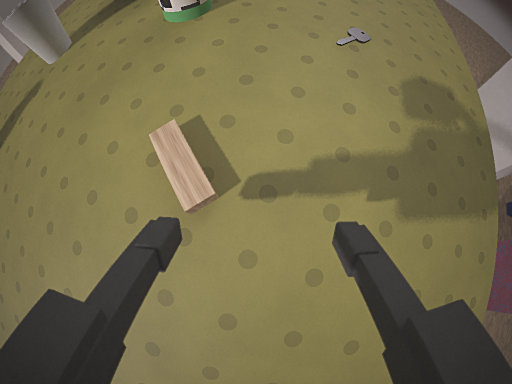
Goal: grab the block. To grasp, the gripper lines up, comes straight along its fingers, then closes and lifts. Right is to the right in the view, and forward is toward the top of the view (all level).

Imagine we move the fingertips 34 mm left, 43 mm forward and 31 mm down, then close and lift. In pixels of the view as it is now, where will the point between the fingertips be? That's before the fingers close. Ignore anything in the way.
[203, 164]

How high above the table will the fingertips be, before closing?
5 mm

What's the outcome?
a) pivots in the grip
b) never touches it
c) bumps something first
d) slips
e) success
e
